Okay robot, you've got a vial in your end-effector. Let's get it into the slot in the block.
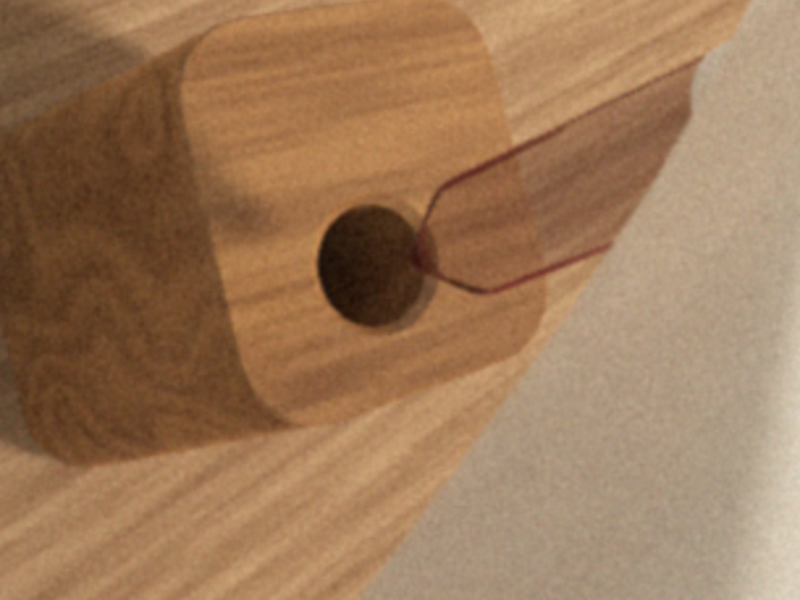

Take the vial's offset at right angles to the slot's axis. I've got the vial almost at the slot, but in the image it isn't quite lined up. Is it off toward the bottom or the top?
bottom
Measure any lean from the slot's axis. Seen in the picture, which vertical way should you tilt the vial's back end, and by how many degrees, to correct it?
Down, 4.2°
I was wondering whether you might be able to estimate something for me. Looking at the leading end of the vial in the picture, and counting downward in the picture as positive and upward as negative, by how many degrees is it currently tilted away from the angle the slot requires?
+4.2°
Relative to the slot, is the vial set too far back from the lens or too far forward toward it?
Too far forward toward the lens, 1.1 mm.
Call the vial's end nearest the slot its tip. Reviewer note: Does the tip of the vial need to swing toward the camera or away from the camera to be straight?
The tip needs to swing 2.7° toward the camera.
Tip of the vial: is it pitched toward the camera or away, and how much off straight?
Away, 2.7°
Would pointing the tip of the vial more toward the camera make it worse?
No
